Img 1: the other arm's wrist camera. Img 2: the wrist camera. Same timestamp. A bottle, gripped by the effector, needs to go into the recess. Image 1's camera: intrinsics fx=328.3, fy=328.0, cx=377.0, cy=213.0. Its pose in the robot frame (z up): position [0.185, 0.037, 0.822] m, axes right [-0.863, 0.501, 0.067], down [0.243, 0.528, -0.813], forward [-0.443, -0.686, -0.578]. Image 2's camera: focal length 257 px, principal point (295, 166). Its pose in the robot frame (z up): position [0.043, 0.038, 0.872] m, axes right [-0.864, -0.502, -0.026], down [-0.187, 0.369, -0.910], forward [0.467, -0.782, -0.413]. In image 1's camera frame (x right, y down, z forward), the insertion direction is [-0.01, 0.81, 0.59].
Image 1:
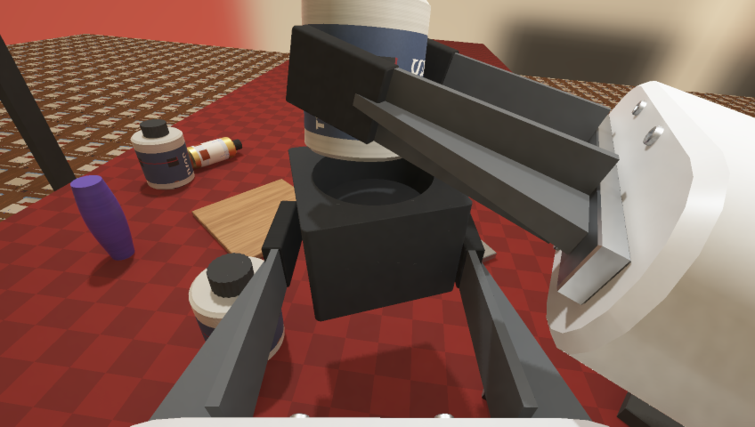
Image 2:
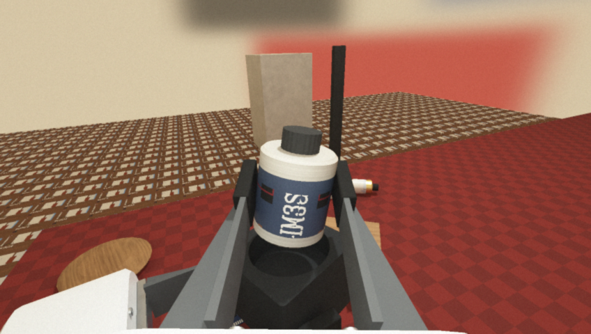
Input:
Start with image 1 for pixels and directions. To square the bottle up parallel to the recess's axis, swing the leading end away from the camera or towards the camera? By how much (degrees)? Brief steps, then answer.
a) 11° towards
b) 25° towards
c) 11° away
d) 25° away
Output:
If it were straight, the bottle would be seen about 65° from end-on
It's seen about 76° from end-on
Its rear end leans 76 - 65 = 11° away from the camera, so its leading end points towards the camera
Answer: c
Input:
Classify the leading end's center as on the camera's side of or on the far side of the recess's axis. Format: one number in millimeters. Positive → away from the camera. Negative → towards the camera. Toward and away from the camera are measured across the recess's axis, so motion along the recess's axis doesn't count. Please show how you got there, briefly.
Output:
Image 1: leading end at (360, 147), recess at (373, 170)
Image 2: leading end at (288, 227), recess at (289, 245)
Let g be the gap along the axis, d the offset away from image 1's camera, and s the offset to the right in image 1
s ≈ -5.7 mm
In image 1 it looks 10.0 mm out along the axis: 0.87 g + 0.48 d + 0.01 s = 10.0
In image 2 it looks 0.7 mm across the axis (right is positive): 0.9 d + 0.45 s = 0.7
Solving: g = 9.6 mm, d = 3.6 mm
Answer: 3.6
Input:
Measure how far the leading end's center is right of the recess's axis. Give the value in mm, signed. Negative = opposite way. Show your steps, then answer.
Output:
Leading end at (360, 147), recess at (373, 170)
Gap along the axis ≈ 9.5 mm
Pushed straight in, it lands at (360, 167)
Its miss has a component of 12.7 px left
Scale that way ≈ 2.21 px/mm
Offset = 12.7 / 2.21 = 5.7 mm
Answer: -5.7
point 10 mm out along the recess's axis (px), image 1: (373, 150)
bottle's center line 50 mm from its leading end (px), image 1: (366, 16)
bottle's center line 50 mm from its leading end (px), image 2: (298, 158)
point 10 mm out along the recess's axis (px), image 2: (287, 233)
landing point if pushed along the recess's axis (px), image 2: (289, 239)
